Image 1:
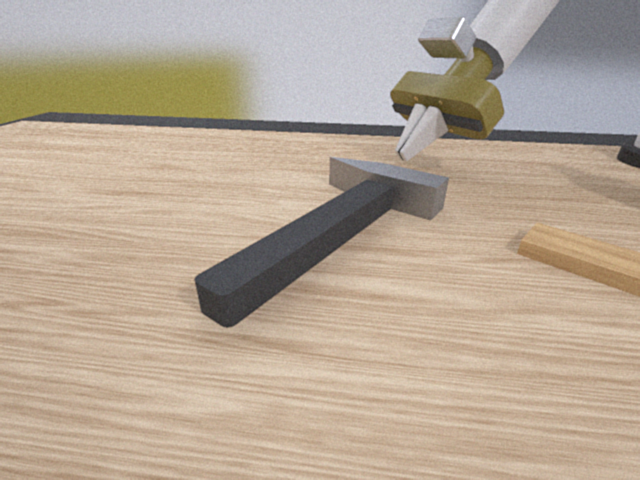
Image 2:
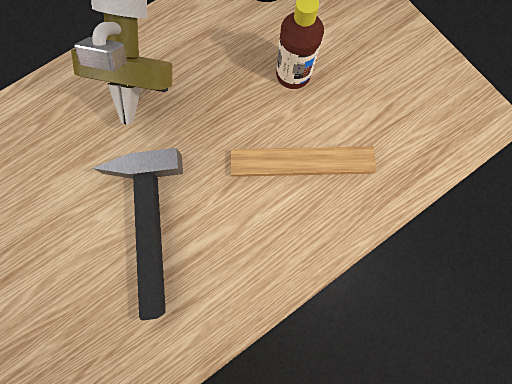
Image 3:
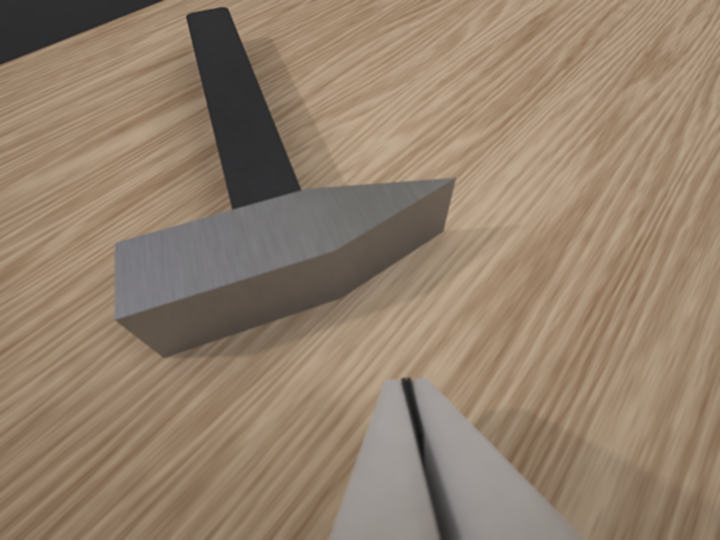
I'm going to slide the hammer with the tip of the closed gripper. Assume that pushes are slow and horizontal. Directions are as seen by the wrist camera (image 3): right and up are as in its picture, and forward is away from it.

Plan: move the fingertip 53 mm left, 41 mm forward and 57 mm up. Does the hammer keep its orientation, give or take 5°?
Yes

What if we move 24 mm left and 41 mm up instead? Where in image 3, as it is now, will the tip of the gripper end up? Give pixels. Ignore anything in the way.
[318, 254]
